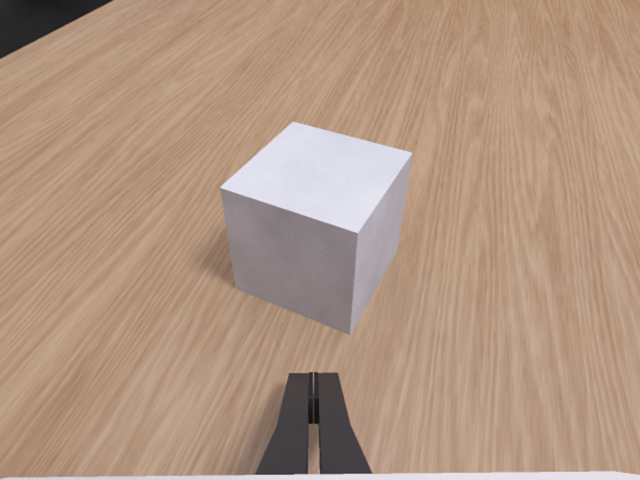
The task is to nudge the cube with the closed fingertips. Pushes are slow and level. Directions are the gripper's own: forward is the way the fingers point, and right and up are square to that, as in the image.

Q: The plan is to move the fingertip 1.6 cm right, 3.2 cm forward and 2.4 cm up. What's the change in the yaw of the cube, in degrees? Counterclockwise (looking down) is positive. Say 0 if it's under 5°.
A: 17

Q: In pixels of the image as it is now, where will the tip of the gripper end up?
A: (352, 293)

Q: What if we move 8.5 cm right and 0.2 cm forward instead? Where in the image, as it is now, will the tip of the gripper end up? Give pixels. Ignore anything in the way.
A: (562, 379)
